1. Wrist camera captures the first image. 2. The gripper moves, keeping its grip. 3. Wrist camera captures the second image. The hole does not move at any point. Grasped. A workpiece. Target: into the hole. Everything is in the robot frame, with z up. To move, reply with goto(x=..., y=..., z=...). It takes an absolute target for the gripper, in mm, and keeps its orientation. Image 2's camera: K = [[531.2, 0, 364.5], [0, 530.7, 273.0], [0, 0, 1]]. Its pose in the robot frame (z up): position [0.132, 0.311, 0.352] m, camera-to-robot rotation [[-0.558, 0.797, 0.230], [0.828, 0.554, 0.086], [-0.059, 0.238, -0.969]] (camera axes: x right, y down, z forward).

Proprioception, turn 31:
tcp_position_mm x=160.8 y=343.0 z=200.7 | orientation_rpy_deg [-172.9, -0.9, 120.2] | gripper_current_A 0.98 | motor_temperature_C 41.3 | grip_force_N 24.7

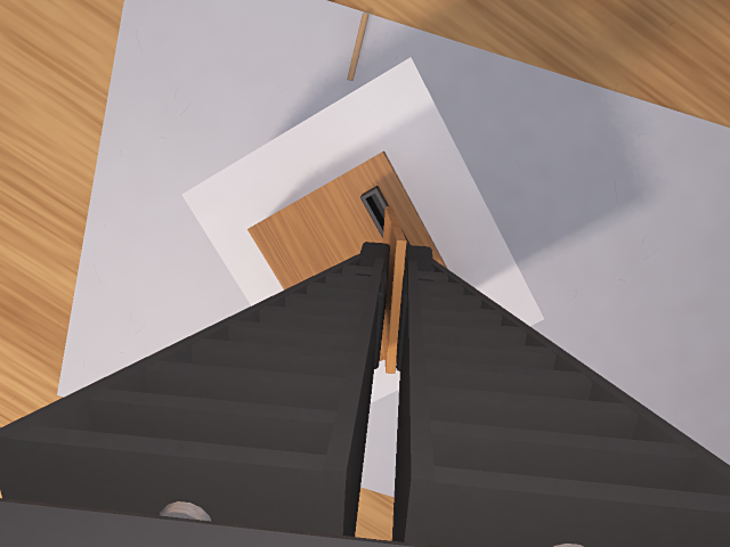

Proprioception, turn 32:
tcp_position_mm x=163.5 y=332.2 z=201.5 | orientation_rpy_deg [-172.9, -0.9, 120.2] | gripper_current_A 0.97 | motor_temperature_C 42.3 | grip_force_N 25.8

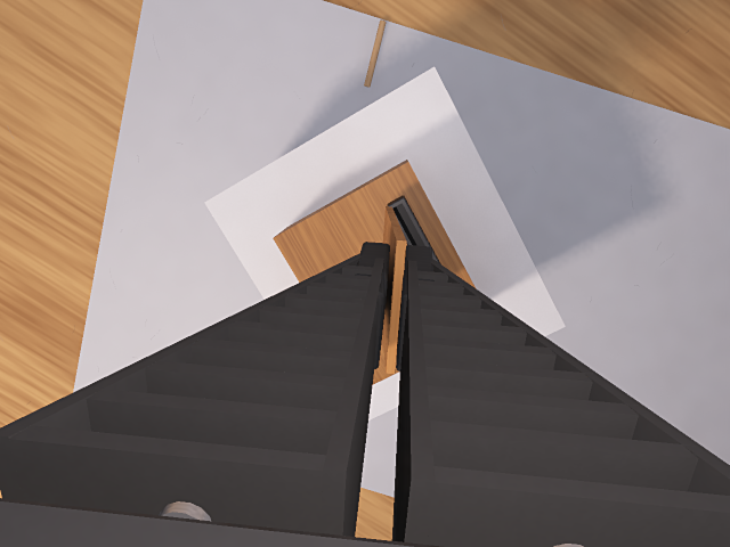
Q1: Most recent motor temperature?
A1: 42.3 C

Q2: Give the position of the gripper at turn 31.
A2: x=160.8 y=343.0 z=200.7

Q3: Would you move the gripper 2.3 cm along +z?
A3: goto(x=163.5, y=332.2, z=224.5)
